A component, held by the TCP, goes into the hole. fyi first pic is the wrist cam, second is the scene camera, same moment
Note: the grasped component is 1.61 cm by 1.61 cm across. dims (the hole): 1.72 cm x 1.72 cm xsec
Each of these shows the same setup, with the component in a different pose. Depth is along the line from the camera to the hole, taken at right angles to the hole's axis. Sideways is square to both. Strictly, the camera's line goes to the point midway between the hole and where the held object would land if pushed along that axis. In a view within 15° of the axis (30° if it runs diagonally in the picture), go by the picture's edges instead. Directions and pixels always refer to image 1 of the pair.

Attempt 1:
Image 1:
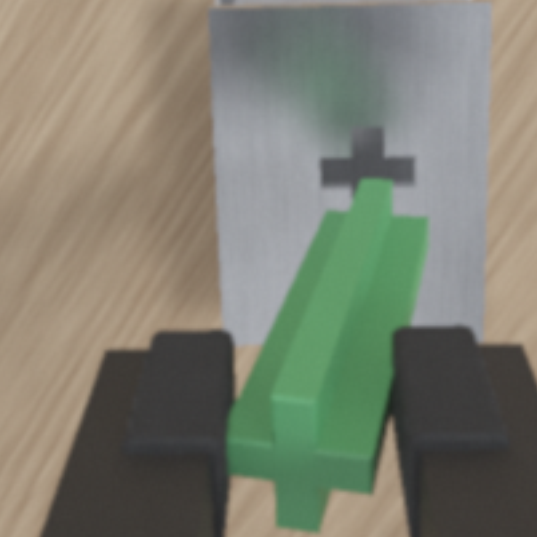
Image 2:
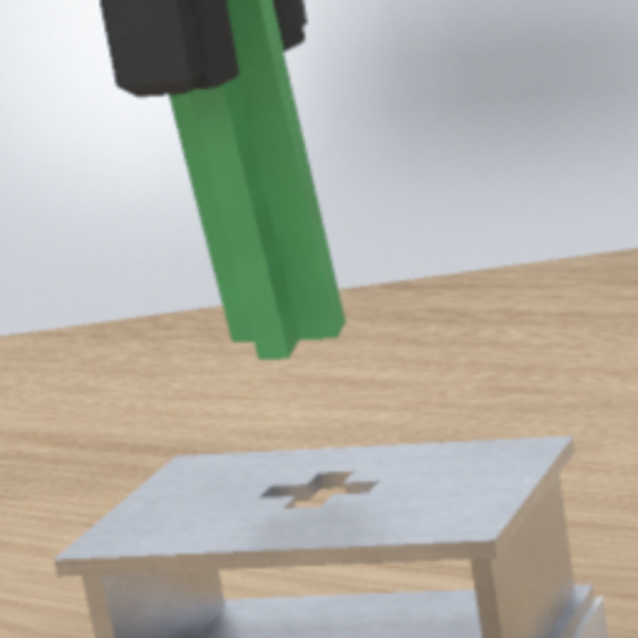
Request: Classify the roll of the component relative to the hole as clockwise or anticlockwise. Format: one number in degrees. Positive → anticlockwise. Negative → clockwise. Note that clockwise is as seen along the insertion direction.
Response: 0
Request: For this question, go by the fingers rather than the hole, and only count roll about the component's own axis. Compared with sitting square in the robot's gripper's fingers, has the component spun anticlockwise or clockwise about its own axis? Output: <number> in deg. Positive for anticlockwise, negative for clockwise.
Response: 0
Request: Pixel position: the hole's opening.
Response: [367, 172]
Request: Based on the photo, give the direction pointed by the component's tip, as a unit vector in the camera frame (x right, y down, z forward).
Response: [0.23, -0.26, 0.94]

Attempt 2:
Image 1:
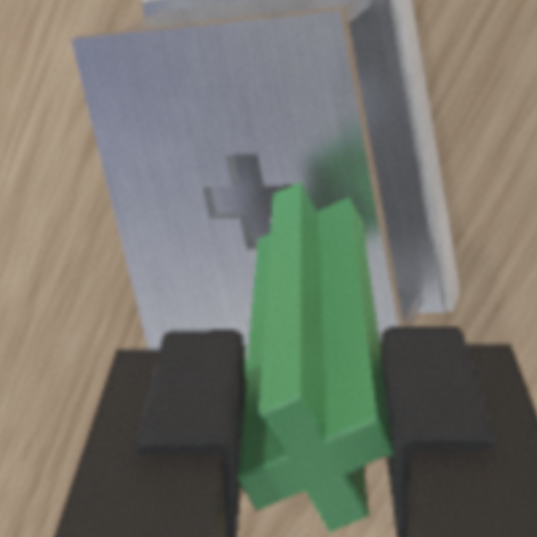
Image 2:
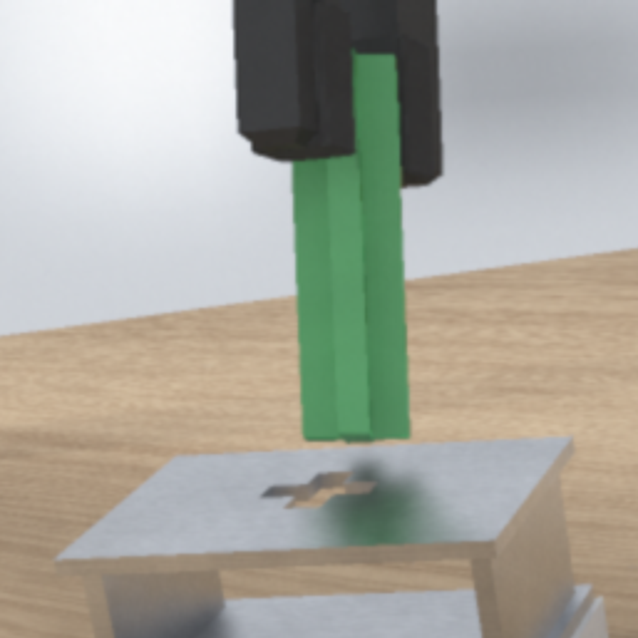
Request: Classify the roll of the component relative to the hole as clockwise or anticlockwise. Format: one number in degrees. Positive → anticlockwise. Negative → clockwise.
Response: 16
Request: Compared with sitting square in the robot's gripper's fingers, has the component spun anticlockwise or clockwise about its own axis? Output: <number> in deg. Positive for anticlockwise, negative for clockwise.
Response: 25
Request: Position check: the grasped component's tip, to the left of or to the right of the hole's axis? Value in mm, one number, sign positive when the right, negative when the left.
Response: 10.0
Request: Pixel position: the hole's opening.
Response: [251, 202]
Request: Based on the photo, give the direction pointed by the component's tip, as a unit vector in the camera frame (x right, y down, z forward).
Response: [0.01, -0.24, 0.97]

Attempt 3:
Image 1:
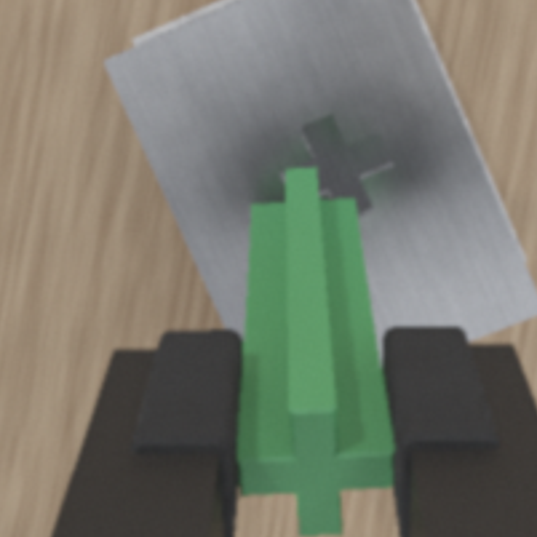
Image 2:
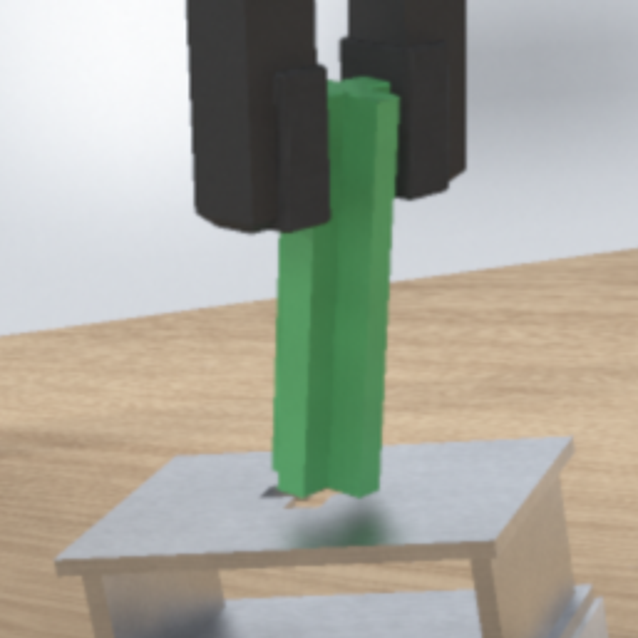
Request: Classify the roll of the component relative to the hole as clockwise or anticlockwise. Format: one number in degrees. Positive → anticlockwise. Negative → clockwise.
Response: -21
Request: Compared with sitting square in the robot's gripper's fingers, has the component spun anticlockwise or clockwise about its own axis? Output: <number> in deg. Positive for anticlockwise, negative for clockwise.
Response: 2
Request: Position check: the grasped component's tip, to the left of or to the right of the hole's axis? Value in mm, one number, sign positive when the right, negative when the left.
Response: -5.1
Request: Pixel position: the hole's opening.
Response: [336, 169]
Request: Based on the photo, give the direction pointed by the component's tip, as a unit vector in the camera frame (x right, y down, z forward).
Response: [-0.01, -0.31, 0.95]

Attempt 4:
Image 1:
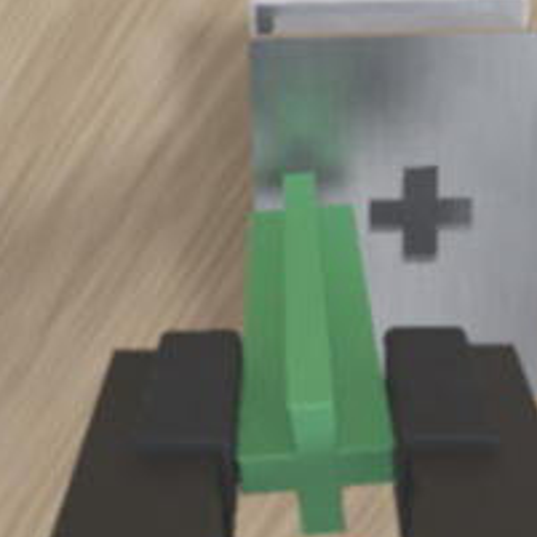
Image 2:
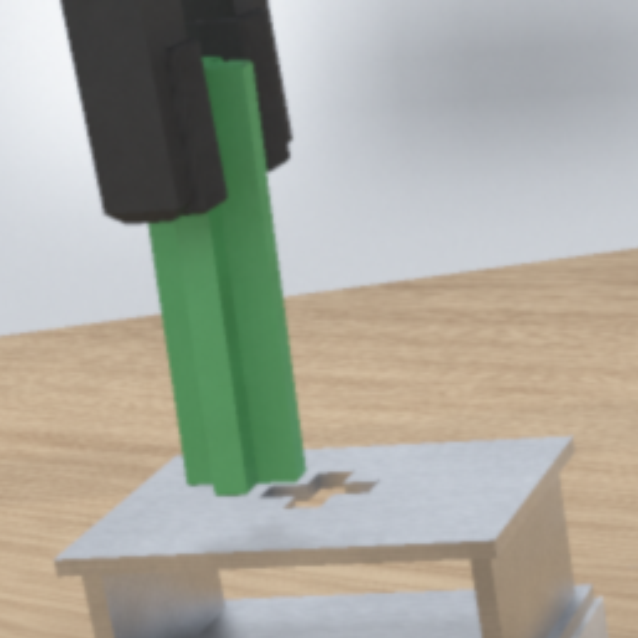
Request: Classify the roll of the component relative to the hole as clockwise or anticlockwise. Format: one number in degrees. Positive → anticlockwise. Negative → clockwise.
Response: 4
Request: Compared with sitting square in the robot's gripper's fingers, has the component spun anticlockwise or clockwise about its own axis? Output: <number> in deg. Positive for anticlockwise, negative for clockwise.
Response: 4
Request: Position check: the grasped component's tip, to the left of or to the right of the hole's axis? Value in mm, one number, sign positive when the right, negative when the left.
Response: -18.9
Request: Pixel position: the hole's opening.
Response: [420, 215]
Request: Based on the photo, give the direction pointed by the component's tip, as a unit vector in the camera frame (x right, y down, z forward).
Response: [-0.01, -0.28, 0.96]

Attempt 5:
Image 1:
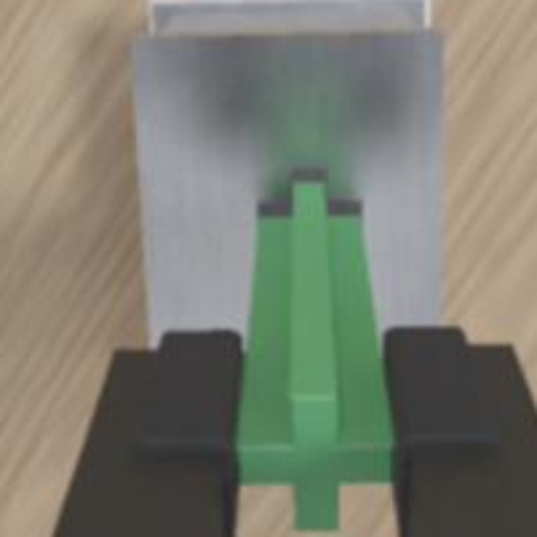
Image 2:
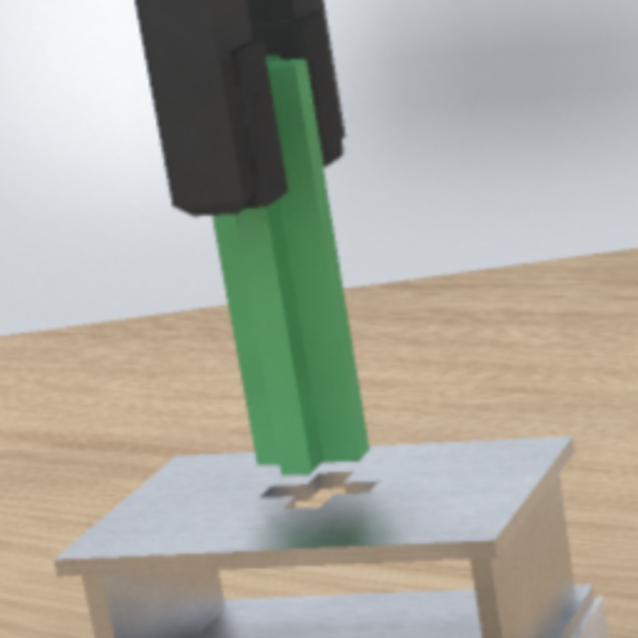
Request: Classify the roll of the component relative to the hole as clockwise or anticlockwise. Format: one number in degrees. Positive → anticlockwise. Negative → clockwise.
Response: 0
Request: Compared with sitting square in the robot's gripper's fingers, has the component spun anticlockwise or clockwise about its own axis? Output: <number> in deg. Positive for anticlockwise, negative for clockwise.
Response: 0
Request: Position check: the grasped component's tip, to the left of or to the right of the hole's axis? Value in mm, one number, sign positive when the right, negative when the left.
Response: 0.0
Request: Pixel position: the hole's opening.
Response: [309, 217]
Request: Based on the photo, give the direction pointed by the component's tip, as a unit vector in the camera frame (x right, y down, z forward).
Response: [0.01, -0.24, 0.97]

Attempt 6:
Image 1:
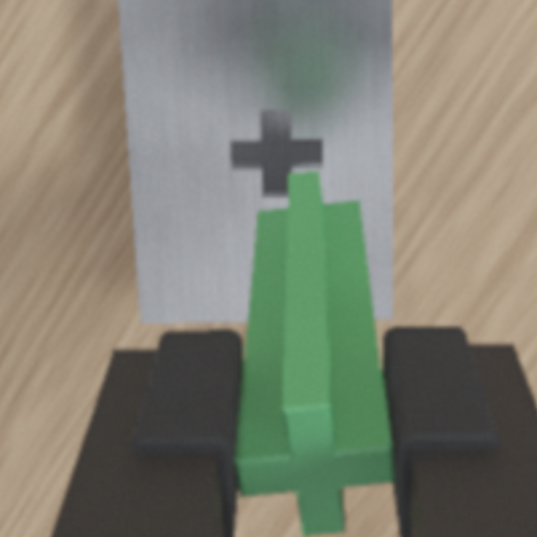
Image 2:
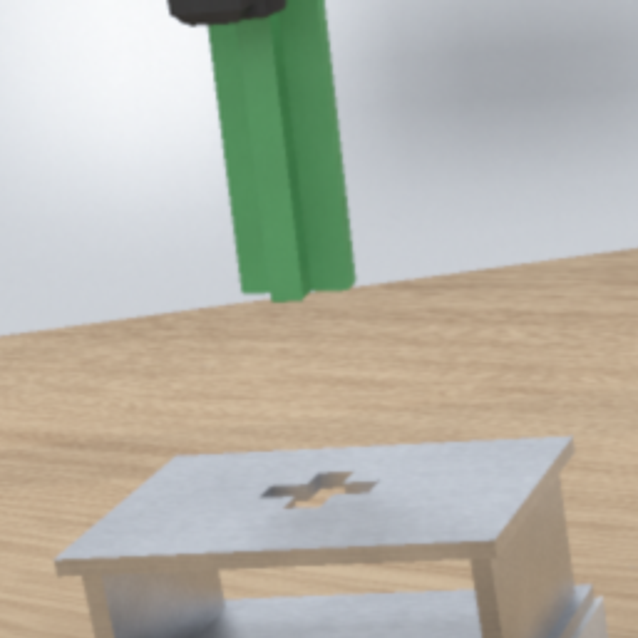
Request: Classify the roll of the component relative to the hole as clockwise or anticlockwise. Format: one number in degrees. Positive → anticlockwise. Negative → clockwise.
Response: 6
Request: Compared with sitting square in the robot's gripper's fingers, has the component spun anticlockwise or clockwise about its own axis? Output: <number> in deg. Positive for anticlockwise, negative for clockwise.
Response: 6
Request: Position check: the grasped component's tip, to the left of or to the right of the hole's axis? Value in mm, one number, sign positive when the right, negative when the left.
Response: 6.0
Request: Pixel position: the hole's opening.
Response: [276, 154]
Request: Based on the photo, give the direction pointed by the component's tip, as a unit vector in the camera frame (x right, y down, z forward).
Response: [0.01, -0.29, 0.96]
